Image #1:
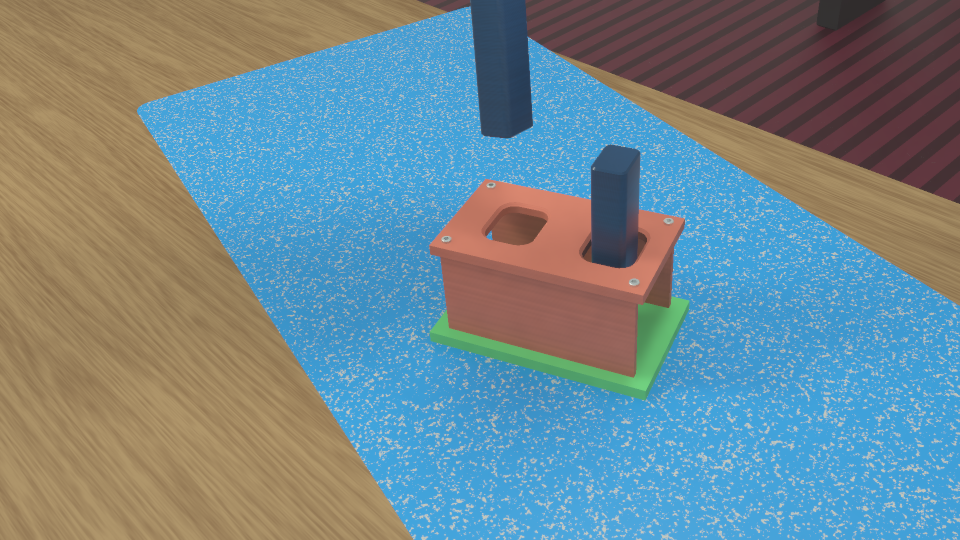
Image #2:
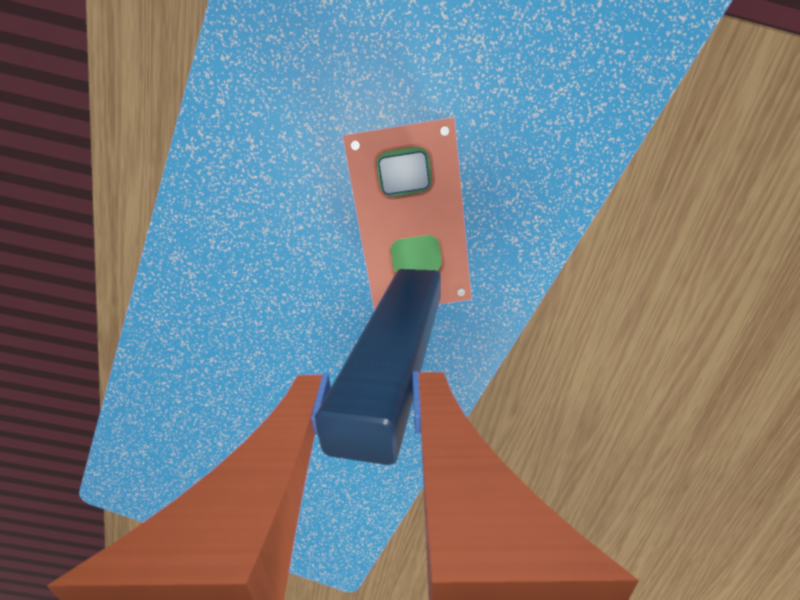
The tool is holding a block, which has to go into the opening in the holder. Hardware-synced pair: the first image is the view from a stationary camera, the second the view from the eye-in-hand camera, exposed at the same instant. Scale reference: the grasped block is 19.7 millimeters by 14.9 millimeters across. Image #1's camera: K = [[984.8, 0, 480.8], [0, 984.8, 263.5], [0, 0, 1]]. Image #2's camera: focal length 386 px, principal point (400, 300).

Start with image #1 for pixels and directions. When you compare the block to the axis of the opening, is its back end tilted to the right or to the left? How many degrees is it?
0 degrees
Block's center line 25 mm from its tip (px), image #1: (503, 69)
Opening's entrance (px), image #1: (516, 223)
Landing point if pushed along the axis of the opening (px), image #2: (415, 261)

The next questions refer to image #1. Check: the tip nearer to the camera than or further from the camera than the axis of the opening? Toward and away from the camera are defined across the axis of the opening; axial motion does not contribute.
Further

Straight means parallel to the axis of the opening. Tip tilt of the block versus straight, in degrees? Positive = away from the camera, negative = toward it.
-14°
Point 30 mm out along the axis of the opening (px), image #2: (417, 272)

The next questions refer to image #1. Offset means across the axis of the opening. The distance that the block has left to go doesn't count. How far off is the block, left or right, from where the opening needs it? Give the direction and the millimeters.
1 mm left

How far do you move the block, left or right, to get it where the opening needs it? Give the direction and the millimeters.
1 mm right
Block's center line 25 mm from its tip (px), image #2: (407, 312)
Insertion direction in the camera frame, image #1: [0.07, 0.79, 0.60]
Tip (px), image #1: (507, 131)
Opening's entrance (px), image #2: (416, 257)
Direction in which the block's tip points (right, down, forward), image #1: [0.08, 0.92, 0.39]

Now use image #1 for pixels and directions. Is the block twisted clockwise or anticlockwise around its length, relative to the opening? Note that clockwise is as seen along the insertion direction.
Clockwise

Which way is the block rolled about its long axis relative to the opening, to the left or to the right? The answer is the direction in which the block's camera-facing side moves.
Left
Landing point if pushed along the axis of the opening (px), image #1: (513, 221)
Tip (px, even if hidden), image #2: (418, 284)
